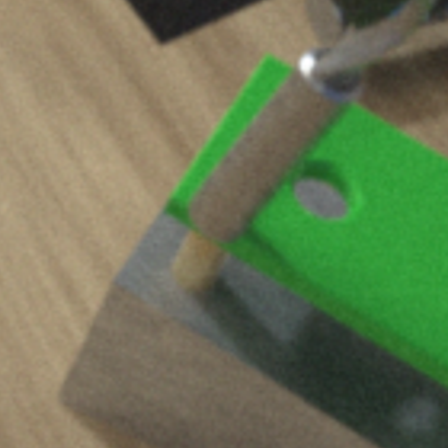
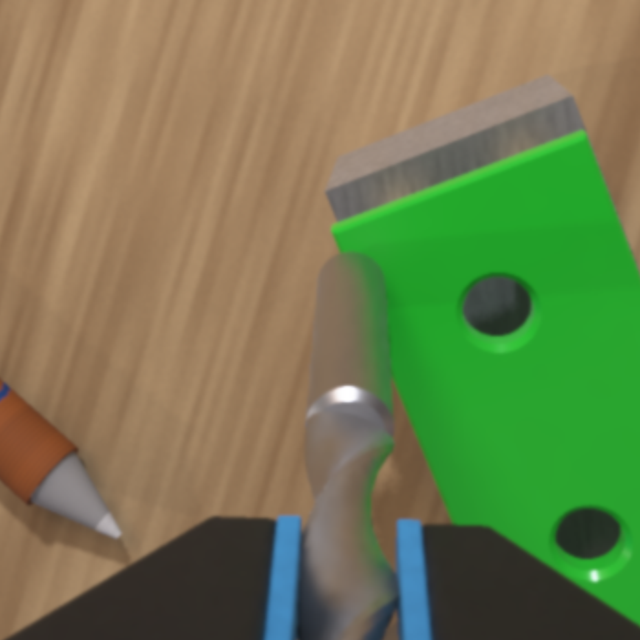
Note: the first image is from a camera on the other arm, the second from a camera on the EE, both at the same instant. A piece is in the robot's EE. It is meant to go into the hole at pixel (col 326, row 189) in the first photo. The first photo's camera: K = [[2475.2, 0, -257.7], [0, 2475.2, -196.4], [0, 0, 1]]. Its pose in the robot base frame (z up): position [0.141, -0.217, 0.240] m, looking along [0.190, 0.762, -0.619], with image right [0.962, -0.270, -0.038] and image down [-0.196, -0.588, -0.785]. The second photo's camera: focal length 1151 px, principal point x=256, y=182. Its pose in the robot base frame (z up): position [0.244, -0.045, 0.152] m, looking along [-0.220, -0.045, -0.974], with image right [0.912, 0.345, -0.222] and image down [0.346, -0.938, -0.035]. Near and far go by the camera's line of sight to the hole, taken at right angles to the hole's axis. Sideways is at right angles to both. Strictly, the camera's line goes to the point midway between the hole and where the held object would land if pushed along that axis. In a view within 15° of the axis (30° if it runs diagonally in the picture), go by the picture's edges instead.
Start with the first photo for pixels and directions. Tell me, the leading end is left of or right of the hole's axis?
Left
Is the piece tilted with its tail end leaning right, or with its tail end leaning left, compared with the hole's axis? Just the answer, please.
Right
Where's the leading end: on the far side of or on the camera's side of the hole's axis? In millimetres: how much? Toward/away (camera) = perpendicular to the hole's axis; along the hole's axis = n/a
Camera's side, 11.7 mm
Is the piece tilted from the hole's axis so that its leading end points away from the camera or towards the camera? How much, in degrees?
0 degrees
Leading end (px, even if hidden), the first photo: x=214, y=218
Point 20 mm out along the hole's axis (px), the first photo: x=390, y=77
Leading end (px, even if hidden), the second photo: x=351, y=280
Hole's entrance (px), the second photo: x=498, y=312
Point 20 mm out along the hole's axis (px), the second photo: x=516, y=386
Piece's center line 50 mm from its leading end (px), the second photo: x=347, y=617
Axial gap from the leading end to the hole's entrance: 0.5 mm
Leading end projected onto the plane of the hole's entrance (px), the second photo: x=351, y=279
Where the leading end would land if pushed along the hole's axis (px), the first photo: x=213, y=221
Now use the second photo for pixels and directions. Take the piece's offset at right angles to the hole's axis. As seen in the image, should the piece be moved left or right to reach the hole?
Right
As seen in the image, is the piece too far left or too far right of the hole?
Too far left
